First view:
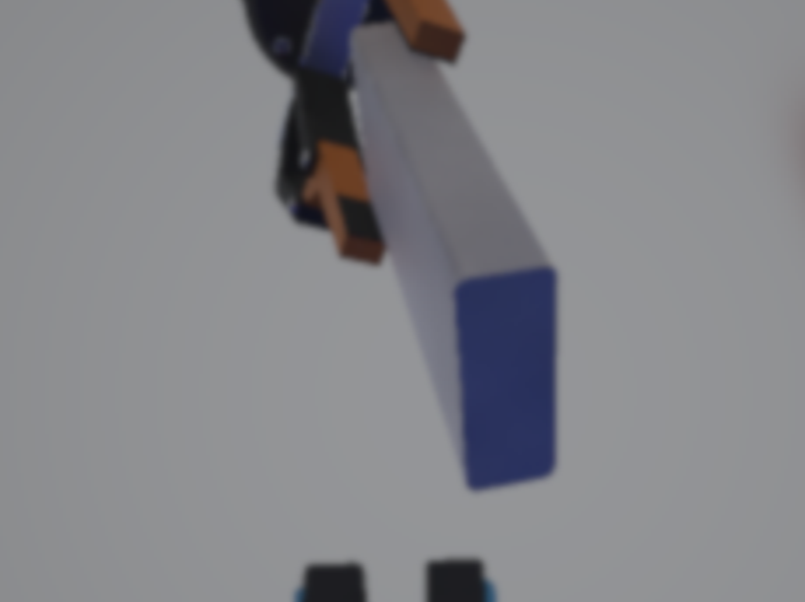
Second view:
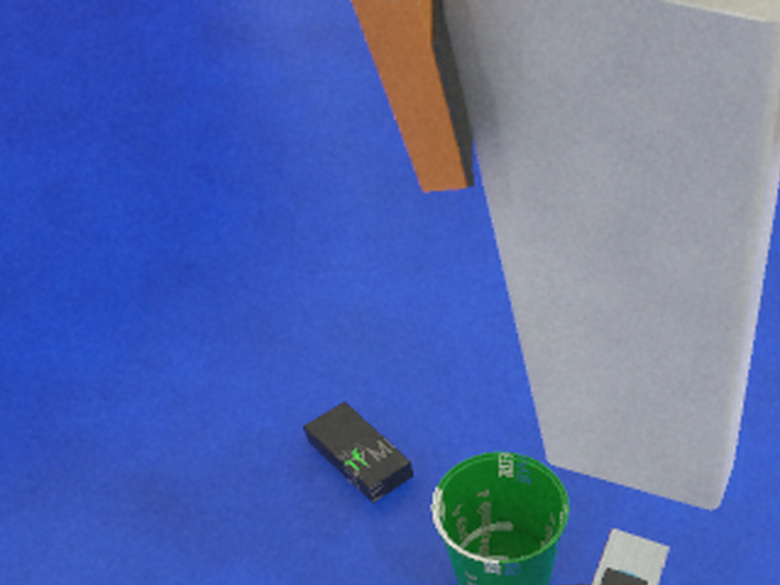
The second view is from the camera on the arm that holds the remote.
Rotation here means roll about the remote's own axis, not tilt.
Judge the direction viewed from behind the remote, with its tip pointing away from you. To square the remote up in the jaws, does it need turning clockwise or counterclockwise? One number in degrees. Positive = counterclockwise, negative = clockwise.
24

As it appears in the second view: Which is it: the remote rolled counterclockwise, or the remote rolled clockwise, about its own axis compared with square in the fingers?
Clockwise

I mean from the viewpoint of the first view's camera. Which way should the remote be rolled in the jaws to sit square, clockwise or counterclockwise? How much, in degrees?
Clockwise, 24°
